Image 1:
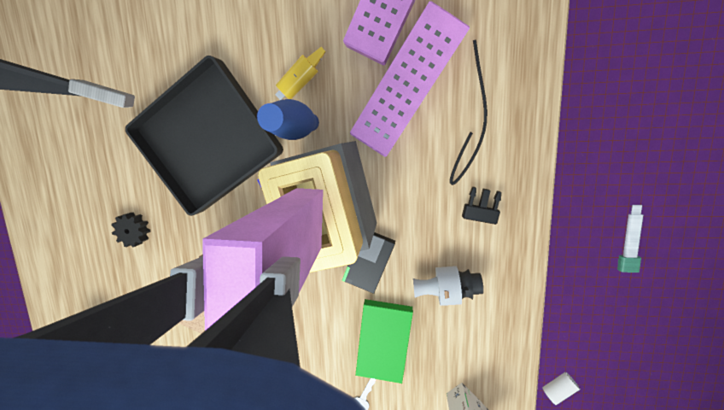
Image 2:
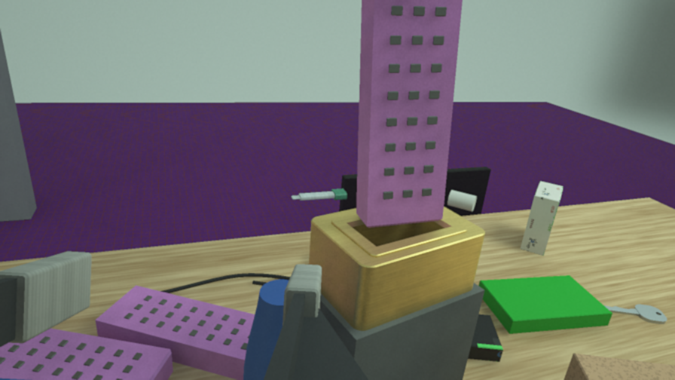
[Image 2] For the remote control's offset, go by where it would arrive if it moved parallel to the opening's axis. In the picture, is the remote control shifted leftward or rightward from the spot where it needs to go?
It's shifted leftward.

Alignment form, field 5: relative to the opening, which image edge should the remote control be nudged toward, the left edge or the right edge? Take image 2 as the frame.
Right edge

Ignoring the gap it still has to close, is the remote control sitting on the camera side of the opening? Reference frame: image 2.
No

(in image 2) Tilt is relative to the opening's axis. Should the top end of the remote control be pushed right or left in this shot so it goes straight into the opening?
Right.

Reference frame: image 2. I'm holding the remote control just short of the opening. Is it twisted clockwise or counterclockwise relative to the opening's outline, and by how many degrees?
Clockwise, 17 degrees.

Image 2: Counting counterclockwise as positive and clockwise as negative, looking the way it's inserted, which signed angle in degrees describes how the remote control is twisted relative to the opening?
-17°

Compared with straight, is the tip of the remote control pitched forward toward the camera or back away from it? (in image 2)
The tip is pitched forward toward the camera.
